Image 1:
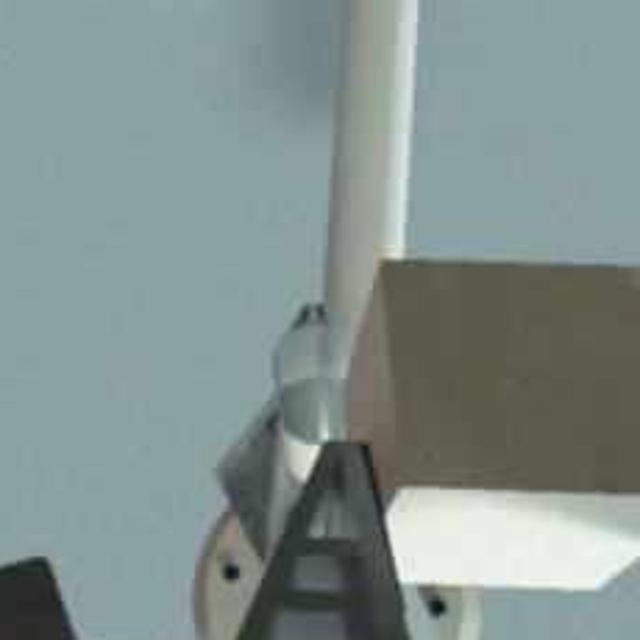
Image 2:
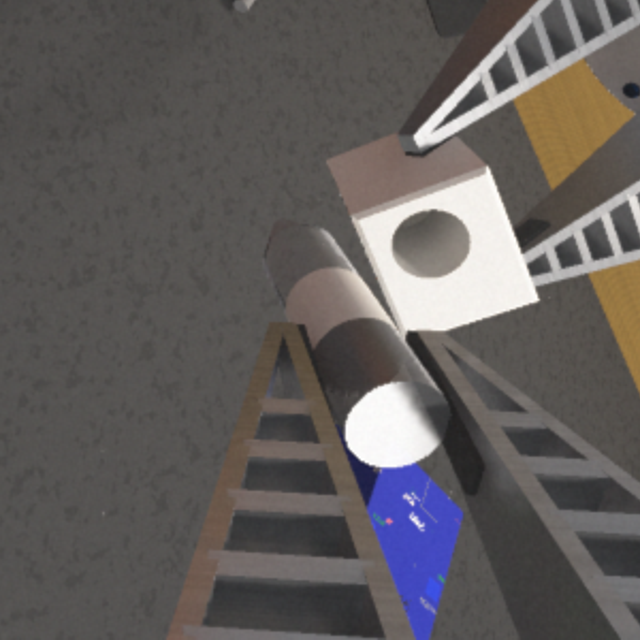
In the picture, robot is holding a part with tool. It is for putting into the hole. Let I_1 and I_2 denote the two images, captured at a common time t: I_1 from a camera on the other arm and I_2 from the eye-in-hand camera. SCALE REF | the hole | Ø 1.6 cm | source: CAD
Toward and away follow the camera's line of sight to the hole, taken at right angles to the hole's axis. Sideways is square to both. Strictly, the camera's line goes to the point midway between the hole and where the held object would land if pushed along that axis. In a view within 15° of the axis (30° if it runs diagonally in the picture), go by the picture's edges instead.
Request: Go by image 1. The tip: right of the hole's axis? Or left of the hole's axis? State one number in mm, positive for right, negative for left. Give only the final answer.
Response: -24.3

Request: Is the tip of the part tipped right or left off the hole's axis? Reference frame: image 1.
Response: Left

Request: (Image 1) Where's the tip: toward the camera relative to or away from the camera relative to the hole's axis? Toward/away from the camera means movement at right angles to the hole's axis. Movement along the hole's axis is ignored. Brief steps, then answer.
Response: Image 1: tip at [312, 311], hole at [426, 472]
Image 2: tip at [281, 226], hole at [430, 244]
Let g be the gap along the axis, d the offset away from image 1's camera, and s the offset to the right in image 1
s ≈ -24.3 mm
In image 1 it looks -12.9 mm out along the axis: 0.41 g - 0.9 d - 0.18 s = -12.9
In image 2 it looks -17.3 mm out along the axis: 0.48 g + 0.17 d + 0.86 s = -17.3
Solving: g = 0.6 mm, d = 19.5 mm
Final answer: Away

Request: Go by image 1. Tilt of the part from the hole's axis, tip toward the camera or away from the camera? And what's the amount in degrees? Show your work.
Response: Tip at [312, 311]
30 mm back along its center line: [319, 410]
If it were straight, that would be at [296, 389]
The difference has a component of 12.2 px toward the camera
At about 4.86 px/mm, that's 12.2 / 4.86 = 2.5 mm
Its rear end leans asin(2.5 / 30) = 5° that way, so its tip points away from the camera
Final answer: Away, 5 deg
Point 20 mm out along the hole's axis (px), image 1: [402, 516]
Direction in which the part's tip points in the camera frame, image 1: [-0.13, -0.68, -0.72]
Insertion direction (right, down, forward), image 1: [0.00, -0.57, -0.82]
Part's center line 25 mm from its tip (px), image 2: [318, 289]
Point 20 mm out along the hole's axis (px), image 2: [460, 290]
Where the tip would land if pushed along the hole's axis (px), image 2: [281, 225]
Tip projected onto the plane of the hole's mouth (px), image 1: [312, 310]
